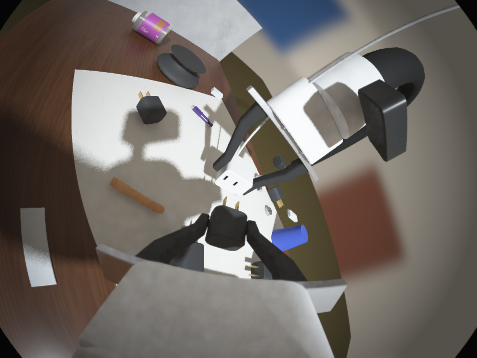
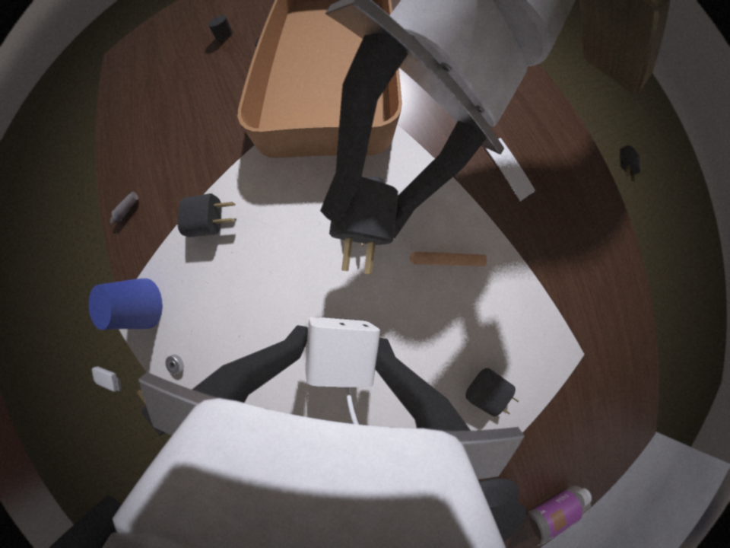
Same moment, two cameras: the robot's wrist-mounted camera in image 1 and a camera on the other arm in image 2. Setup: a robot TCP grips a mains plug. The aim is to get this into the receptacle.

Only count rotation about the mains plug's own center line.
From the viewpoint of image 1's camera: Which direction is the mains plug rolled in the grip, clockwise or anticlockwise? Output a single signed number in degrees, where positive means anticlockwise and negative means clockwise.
-19

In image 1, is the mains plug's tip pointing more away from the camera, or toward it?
Away
